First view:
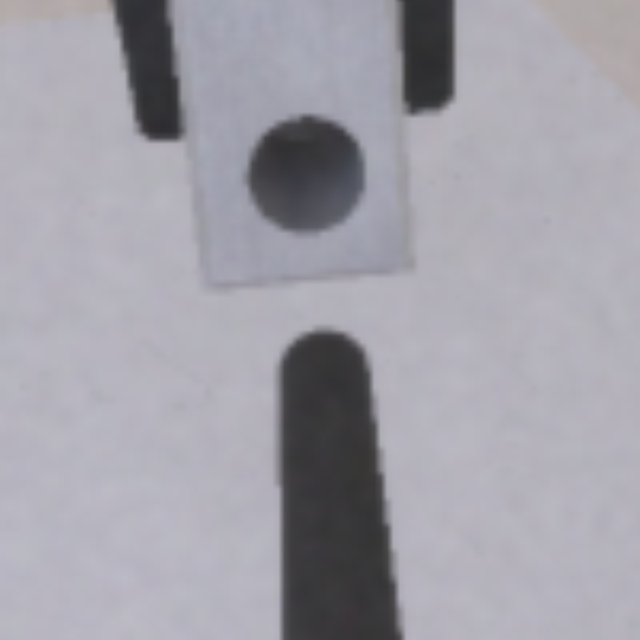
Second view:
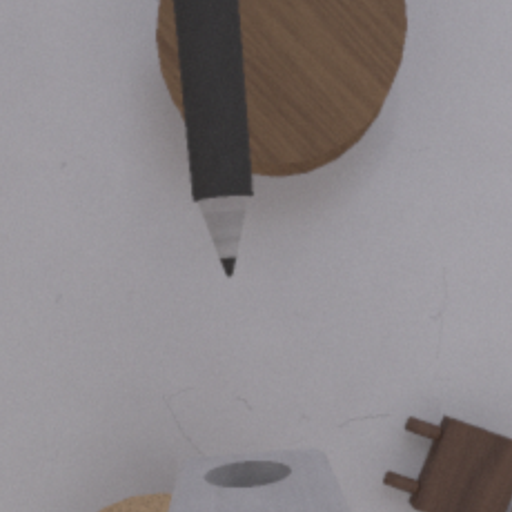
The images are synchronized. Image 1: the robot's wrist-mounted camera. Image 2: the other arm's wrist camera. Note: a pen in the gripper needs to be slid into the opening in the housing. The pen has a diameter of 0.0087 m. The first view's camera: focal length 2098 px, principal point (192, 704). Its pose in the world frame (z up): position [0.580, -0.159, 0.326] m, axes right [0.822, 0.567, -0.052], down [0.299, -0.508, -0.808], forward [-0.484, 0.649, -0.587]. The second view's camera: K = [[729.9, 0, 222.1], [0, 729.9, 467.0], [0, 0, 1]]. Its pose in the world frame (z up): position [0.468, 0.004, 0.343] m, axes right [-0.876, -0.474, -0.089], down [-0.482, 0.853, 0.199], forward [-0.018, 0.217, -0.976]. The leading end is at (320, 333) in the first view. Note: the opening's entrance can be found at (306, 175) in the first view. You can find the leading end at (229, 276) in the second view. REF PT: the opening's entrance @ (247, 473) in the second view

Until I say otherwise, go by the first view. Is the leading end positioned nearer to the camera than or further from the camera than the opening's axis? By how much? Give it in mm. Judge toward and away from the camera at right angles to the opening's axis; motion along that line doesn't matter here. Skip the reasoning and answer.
Further, 8 mm

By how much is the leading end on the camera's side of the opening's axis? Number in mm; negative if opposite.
-8

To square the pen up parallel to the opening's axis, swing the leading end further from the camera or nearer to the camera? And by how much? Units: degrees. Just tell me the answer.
0°

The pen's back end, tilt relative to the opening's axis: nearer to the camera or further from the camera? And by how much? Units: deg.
0°
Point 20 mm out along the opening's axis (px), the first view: (310, 233)
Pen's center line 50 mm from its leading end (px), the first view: (336, 556)
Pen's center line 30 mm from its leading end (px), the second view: (210, 48)
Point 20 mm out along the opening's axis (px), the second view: (236, 337)
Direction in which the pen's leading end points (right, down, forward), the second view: [0.09, 0.95, 0.29]
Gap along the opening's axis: 28 mm
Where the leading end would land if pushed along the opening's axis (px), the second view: (245, 459)
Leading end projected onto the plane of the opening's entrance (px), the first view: (314, 244)

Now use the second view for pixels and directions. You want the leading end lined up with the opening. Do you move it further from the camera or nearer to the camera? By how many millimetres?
Nearer, 8 mm

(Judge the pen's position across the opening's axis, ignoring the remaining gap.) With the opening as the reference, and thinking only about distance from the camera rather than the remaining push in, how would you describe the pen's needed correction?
Closer to the camera
